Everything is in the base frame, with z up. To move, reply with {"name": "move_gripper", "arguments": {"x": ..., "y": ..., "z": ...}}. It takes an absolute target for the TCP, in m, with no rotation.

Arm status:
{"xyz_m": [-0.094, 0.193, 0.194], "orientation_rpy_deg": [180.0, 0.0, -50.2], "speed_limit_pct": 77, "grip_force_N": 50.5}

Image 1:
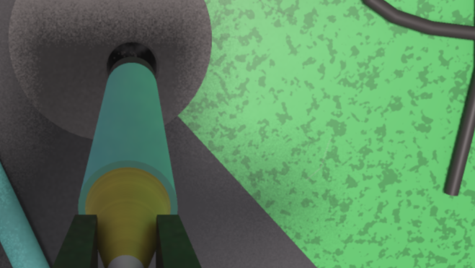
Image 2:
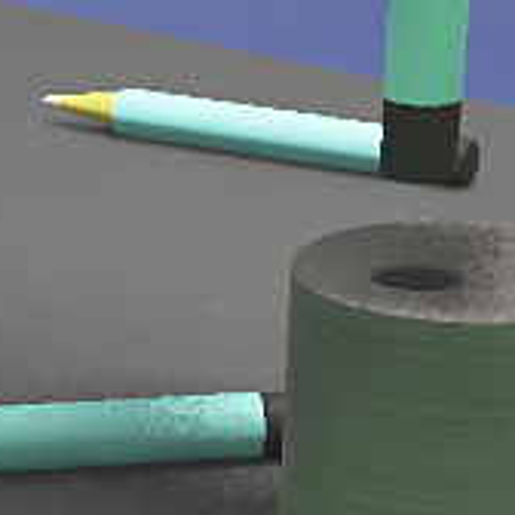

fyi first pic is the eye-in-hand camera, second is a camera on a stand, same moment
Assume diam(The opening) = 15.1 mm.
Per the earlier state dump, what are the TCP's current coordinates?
[-0.094, 0.193, 0.194]
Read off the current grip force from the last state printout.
50.5 N
